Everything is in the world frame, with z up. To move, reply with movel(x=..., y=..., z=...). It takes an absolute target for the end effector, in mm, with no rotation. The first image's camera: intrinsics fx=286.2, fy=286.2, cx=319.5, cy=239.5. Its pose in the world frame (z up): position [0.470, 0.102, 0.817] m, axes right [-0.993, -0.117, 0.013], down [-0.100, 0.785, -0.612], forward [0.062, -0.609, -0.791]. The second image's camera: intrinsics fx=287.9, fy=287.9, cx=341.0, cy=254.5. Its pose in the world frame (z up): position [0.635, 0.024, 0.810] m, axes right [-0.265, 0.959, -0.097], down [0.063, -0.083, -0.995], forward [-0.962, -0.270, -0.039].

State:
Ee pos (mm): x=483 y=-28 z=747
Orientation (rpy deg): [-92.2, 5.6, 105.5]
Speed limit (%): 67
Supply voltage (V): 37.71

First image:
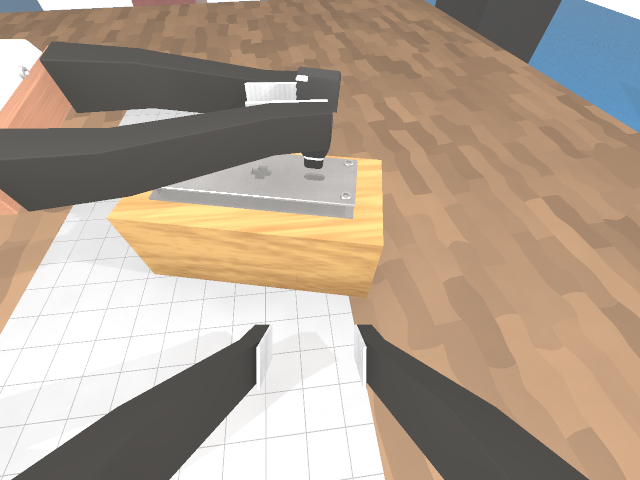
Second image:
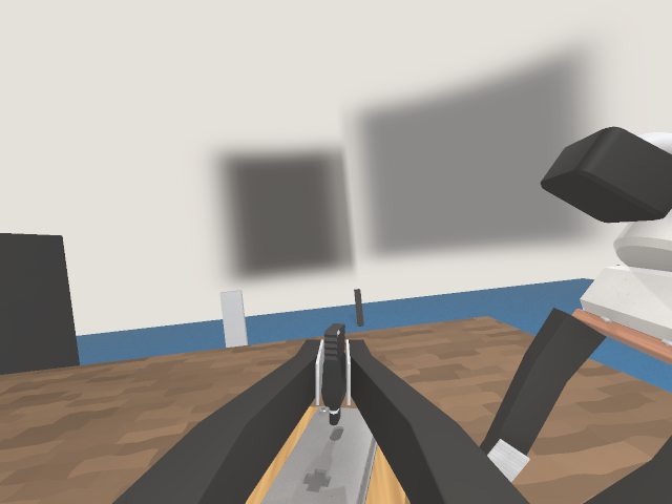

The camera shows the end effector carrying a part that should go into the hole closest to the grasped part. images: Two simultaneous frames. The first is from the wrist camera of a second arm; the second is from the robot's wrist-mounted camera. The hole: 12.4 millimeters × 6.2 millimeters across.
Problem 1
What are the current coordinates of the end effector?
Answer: x=483 y=-28 z=747

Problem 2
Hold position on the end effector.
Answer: movel(x=483, y=-28, z=747)
